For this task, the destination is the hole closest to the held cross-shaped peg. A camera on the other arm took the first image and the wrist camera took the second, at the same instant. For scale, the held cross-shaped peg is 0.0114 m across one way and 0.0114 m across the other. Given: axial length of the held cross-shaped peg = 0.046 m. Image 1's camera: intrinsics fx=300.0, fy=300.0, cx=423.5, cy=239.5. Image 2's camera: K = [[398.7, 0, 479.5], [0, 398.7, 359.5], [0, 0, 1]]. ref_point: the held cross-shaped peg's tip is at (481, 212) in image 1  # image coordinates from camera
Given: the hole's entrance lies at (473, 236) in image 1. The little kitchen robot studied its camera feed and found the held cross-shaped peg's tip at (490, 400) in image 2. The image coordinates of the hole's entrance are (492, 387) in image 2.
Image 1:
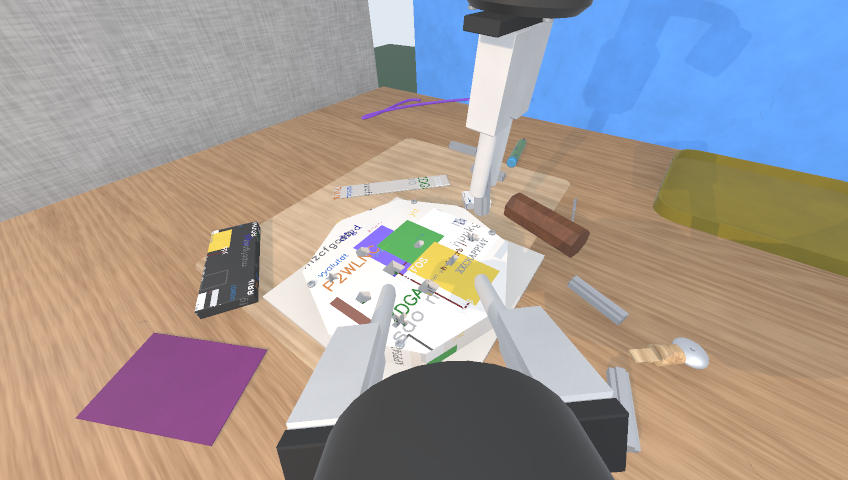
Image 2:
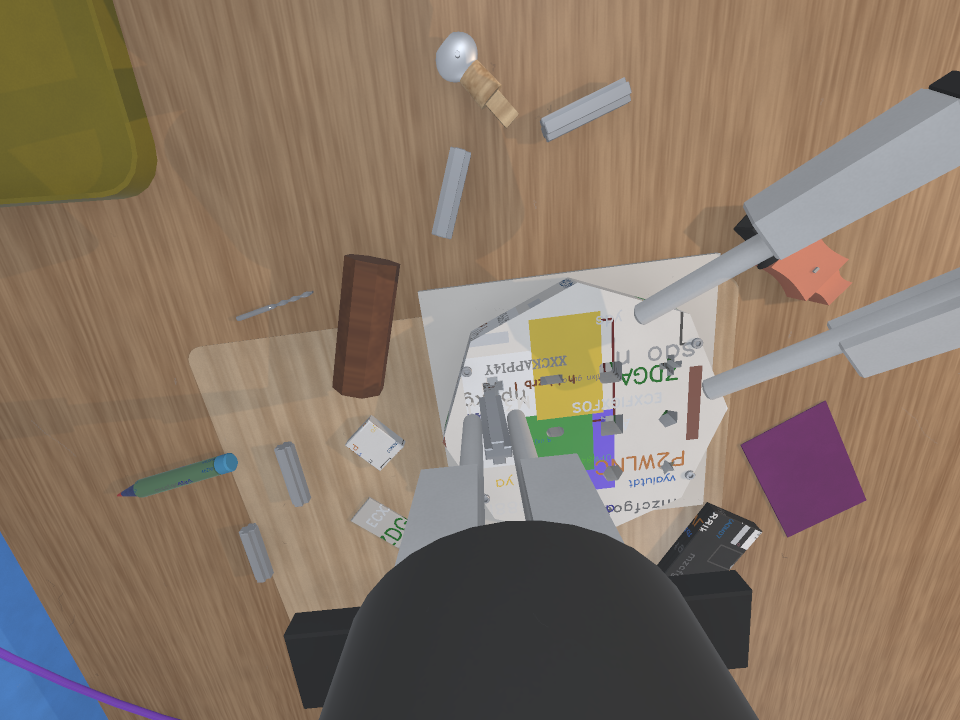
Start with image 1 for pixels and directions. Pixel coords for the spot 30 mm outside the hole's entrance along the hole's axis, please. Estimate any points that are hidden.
(475, 209)

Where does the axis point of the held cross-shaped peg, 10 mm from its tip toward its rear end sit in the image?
(481, 202)

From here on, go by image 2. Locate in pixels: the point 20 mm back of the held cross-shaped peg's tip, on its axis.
(493, 420)

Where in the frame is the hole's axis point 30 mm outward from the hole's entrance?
(495, 409)

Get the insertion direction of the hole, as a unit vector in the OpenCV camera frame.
[-0.02, -0.32, 0.95]

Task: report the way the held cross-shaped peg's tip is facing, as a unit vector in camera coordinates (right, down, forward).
[-0.06, -0.39, 0.92]

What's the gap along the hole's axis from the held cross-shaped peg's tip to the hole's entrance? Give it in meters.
0.0280 m

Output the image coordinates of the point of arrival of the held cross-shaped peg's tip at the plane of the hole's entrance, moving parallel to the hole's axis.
(488, 380)

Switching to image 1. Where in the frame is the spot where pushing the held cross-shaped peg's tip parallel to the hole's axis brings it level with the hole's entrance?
(478, 237)

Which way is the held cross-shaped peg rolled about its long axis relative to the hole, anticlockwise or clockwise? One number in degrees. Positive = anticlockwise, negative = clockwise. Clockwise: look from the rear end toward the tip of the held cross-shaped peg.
-1

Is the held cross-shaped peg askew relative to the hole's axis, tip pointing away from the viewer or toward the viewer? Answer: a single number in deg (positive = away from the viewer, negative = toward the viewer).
0

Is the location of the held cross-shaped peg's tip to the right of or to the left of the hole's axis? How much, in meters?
0.0051 m right

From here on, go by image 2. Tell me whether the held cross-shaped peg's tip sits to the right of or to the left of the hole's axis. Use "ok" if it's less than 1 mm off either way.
Left

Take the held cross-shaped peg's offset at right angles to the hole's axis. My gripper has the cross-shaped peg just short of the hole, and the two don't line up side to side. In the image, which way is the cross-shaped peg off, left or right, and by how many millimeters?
Left, 2.3 mm
